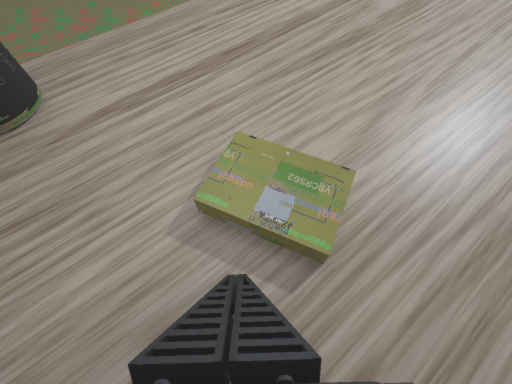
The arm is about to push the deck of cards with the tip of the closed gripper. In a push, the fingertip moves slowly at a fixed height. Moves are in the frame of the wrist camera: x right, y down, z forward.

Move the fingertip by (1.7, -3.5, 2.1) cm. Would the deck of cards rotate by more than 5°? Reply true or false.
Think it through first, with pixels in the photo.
The push goes from (237, 279) to (268, 208).
In the photo, it goes mostly up.
The center of mass is at (276, 191).
The push's line passes through the center of mass.
Pushing up, through the center of mass, slides it with almost no turn.
Answer: false
